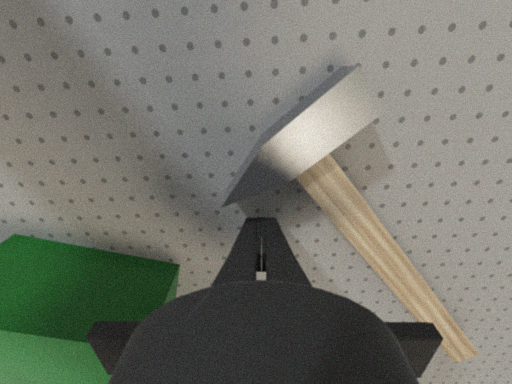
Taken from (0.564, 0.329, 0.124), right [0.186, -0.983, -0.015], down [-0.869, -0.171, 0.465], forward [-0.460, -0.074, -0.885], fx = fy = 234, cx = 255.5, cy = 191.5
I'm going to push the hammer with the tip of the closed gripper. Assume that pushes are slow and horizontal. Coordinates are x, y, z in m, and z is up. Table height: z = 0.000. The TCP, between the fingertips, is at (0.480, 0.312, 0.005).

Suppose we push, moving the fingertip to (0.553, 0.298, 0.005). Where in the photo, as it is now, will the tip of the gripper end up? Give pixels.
(319, 107)

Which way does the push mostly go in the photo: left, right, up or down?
up

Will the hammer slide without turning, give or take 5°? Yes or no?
No

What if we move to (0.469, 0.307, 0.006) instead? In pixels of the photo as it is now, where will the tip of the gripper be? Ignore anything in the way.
(265, 241)

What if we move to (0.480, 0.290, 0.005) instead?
(295, 231)

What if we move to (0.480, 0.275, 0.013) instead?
(321, 242)
